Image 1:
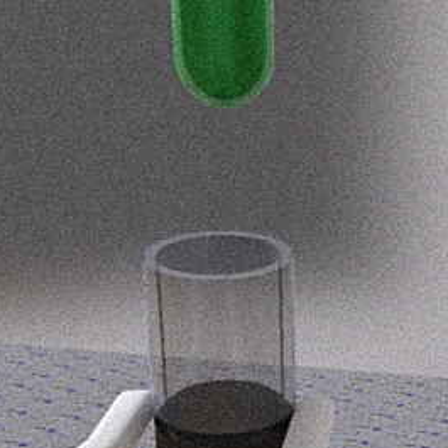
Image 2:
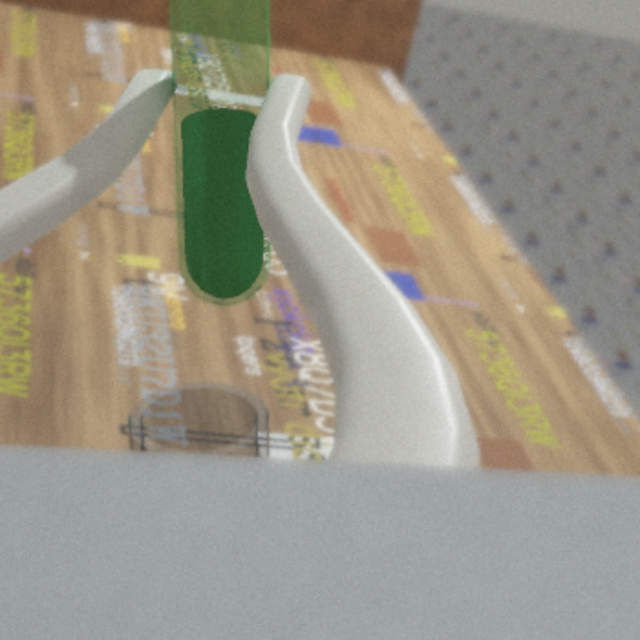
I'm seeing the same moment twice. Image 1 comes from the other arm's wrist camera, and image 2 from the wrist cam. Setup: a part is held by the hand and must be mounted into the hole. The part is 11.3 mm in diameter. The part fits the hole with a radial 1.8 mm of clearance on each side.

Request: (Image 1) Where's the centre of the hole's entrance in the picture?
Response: (218, 254)

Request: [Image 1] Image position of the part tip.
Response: (226, 105)

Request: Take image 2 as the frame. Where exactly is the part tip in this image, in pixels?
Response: (225, 299)

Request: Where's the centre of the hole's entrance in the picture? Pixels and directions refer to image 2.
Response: (198, 418)

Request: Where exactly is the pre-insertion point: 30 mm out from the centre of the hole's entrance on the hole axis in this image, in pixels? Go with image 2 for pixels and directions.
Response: (192, 203)

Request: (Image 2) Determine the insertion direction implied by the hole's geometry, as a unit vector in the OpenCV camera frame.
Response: [-0.02, 0.93, 0.37]

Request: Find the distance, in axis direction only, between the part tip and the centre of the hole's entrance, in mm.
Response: 17 mm

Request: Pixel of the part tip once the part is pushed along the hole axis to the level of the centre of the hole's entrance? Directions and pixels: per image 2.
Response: (227, 417)

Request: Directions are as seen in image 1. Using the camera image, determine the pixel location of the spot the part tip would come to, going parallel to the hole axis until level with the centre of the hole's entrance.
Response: (232, 245)

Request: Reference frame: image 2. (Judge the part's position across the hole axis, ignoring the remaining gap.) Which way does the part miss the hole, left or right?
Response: right

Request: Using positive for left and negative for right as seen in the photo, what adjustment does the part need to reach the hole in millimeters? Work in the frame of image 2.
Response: +4 mm

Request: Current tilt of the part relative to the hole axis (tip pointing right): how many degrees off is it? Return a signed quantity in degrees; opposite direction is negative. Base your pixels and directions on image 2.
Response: 0

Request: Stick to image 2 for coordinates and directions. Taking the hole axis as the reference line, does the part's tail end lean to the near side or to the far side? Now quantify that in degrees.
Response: 0°
